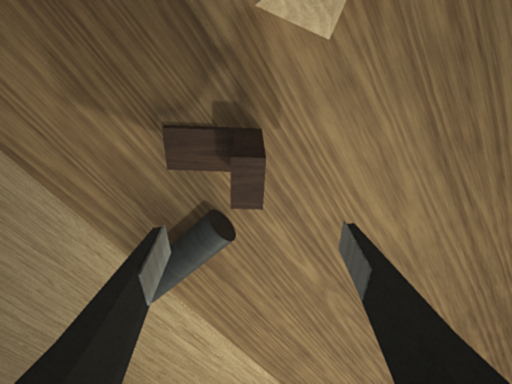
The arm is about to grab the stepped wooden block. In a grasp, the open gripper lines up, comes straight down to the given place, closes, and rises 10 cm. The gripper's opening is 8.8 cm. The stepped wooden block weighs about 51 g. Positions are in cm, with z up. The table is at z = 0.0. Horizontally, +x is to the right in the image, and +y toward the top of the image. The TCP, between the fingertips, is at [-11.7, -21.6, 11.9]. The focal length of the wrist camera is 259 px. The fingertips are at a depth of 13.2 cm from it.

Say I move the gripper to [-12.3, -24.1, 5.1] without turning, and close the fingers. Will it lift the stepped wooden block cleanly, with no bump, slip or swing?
No

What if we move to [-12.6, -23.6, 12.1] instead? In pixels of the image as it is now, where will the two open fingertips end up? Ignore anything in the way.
[156, 272] and [319, 268]

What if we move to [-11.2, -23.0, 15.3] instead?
[162, 317] and [371, 312]

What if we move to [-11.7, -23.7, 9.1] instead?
[185, 237] and [322, 235]

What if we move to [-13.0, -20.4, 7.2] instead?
[166, 179] and [302, 176]

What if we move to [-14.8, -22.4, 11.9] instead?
[111, 251] and [279, 248]

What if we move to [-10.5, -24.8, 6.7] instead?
[211, 229] and [329, 227]

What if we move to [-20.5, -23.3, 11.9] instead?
[8, 266] and [173, 262]

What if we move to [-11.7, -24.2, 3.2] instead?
[201, 199] and [304, 197]
